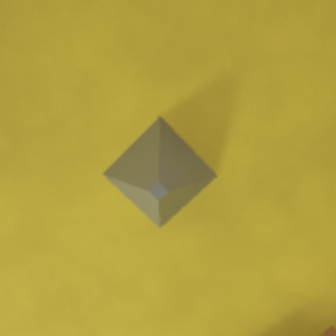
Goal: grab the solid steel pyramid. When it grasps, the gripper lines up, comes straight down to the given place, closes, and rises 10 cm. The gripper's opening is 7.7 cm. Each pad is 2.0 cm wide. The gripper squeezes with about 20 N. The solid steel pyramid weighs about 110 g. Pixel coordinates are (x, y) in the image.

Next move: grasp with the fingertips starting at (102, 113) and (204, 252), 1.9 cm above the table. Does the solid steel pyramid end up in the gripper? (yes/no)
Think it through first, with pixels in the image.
Way in: clear.
The fingers overlap it by 0.5 cm from their tips.
They meet a corner or a slope.
That's too steep for friction to hold.
Answer: no
